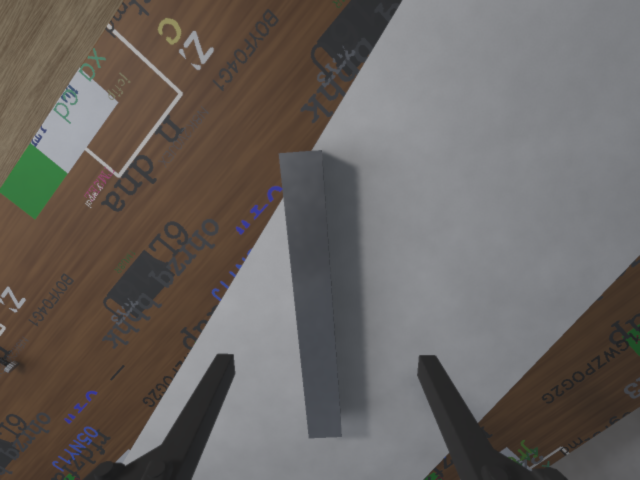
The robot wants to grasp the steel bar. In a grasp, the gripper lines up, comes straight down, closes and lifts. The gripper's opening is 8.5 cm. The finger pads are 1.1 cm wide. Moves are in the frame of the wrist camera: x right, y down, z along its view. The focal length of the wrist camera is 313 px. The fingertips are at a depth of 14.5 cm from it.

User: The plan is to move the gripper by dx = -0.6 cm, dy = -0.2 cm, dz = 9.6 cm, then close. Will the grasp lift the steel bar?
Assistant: Yes.

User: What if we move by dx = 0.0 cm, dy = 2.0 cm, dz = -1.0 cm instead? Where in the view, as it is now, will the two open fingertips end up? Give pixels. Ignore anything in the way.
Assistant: (228, 419) and (425, 421)

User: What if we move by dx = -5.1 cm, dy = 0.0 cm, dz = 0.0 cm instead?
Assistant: (125, 364) and (307, 365)

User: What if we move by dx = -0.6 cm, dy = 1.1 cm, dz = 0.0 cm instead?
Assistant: (222, 388) and (405, 389)

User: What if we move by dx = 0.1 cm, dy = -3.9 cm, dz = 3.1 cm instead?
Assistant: (251, 273) and (402, 274)
